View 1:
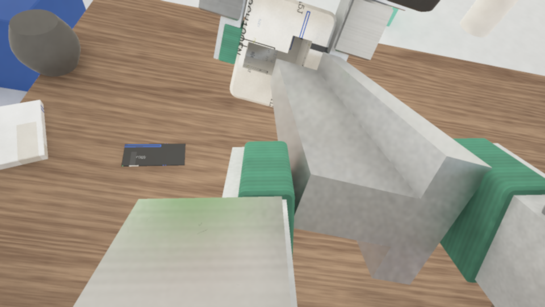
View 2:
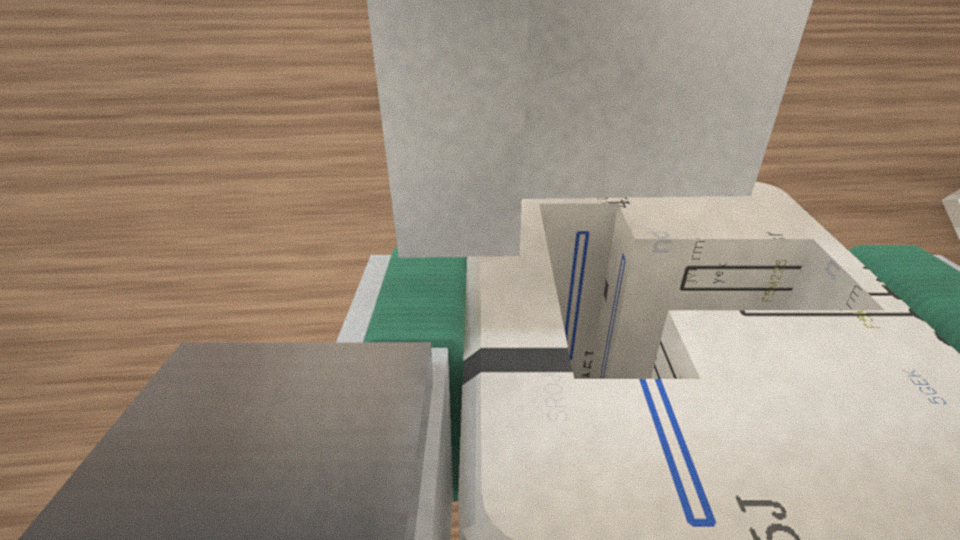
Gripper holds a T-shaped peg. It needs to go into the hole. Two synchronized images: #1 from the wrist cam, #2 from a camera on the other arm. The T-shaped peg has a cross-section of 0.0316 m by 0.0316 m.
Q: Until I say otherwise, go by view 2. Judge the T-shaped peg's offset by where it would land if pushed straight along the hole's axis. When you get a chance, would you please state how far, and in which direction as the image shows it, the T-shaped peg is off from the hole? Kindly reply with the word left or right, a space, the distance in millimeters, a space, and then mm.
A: left 15.0 mm
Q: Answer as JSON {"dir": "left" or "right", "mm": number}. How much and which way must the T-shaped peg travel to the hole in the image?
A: {"dir": "right", "mm": 15.0}
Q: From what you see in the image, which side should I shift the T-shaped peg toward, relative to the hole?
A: The right
